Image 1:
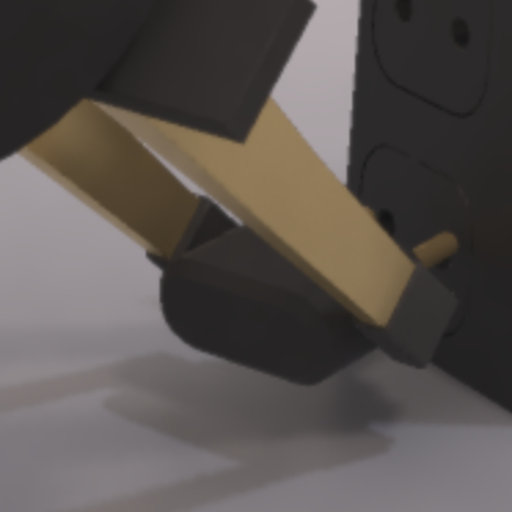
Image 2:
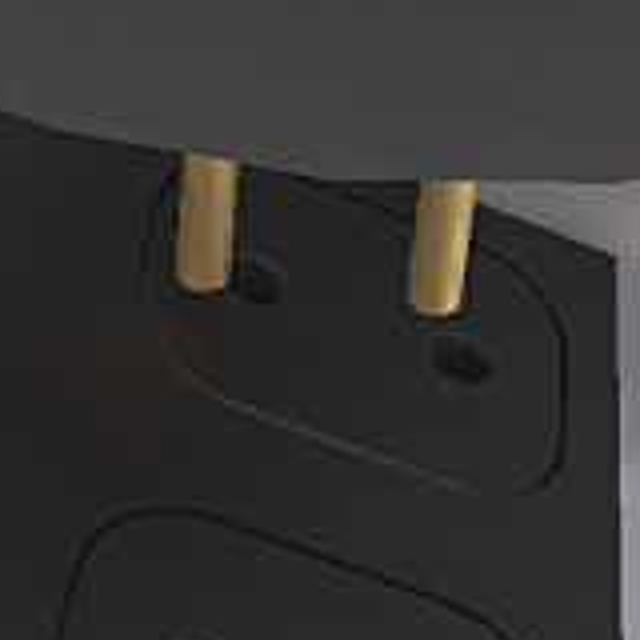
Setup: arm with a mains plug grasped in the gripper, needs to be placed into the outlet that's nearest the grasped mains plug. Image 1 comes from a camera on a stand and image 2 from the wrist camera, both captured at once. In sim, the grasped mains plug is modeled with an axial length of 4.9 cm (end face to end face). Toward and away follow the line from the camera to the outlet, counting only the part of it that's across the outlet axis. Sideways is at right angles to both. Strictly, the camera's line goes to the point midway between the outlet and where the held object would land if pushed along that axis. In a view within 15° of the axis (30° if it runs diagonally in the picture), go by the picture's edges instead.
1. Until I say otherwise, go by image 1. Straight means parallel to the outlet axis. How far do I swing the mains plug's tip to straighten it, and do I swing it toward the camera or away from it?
14°, toward the camera

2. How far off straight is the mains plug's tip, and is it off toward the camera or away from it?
14°, away from the camera

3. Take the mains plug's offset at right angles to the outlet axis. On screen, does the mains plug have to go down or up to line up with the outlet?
Down

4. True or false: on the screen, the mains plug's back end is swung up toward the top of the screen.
False

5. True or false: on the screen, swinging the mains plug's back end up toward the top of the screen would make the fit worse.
False

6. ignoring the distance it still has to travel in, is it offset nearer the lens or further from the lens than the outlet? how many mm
nearer the lens, 6.8 mm

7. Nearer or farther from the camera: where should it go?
farther
